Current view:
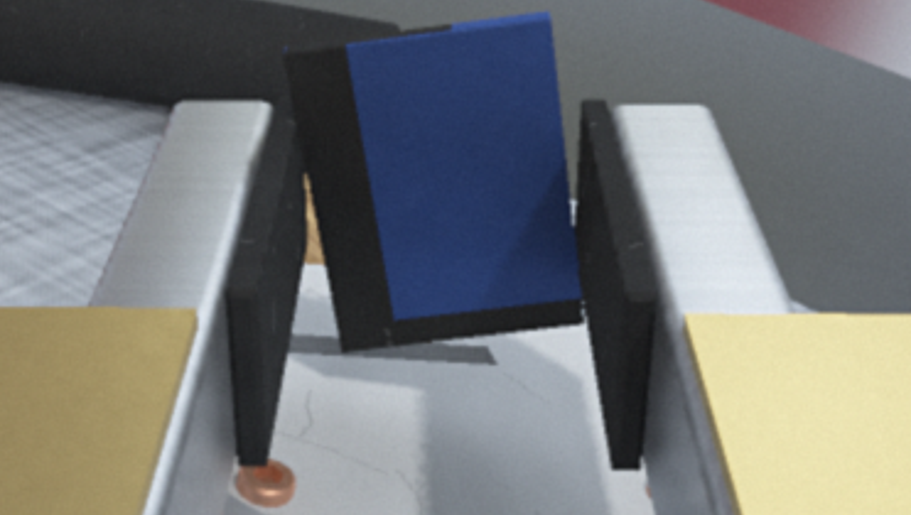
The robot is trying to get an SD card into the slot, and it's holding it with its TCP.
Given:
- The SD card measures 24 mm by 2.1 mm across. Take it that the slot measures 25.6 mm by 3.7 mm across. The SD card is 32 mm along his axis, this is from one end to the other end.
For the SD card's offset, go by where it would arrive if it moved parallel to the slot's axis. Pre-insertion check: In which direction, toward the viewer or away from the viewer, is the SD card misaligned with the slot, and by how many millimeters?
Toward the viewer, 7.4 mm
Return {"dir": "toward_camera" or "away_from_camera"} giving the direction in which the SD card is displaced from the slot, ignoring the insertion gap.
{"dir": "toward_camera"}
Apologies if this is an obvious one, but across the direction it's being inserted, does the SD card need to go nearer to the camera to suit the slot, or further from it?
further
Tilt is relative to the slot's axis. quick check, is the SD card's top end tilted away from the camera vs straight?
no
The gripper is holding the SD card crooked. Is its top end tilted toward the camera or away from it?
toward
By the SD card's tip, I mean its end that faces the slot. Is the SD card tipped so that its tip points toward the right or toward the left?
Its tip points toward the right.
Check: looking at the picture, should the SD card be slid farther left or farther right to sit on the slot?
Farther left
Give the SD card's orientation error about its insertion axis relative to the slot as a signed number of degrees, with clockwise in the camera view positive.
17°
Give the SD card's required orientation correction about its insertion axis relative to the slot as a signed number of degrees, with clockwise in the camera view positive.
-17°
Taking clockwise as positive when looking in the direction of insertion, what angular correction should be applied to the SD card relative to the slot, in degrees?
-17°
